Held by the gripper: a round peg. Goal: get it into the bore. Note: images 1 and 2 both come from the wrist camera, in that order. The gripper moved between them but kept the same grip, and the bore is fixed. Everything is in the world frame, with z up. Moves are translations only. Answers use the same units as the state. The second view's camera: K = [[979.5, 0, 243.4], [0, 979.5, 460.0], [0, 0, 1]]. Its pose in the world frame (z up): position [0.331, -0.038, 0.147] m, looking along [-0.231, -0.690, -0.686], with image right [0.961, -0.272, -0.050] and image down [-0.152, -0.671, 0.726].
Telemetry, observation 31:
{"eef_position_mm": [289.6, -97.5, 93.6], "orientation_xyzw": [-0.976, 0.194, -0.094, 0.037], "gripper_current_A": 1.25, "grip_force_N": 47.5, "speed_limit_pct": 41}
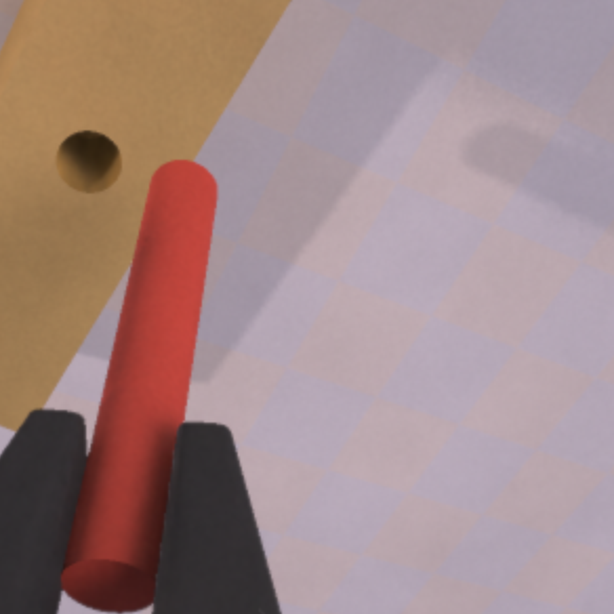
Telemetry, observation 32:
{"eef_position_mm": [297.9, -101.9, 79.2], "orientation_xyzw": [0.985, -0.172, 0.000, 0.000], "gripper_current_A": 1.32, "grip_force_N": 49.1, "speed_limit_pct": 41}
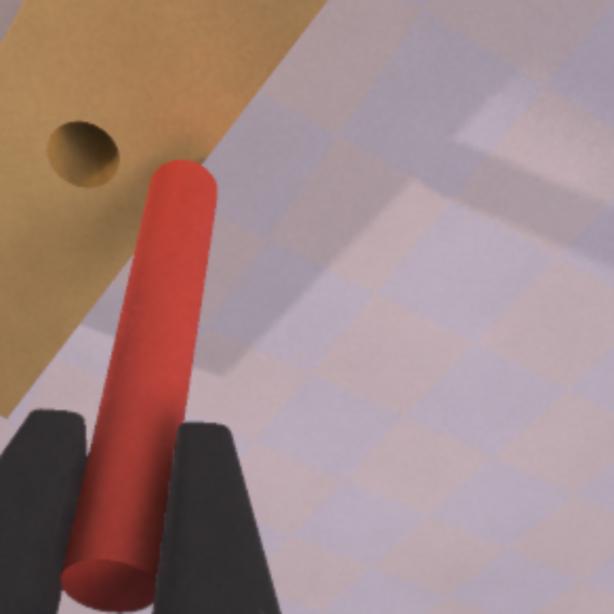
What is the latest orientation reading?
[0.985, -0.172, 0.000, 0.000]
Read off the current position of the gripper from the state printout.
[297.9, -101.9, 79.2]
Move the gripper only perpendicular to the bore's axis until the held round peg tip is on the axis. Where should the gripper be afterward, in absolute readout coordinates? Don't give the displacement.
[285.8, -95.2, 79.2]
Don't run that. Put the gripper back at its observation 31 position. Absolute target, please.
[289.6, -97.5, 93.6]
